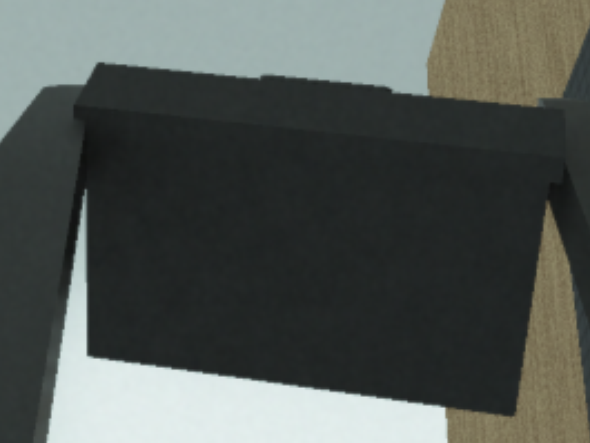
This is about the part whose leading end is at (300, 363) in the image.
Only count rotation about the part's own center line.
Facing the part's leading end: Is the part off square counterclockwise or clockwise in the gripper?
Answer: Counterclockwise
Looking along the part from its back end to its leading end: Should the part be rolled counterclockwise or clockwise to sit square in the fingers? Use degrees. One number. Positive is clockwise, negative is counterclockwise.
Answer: -9.6
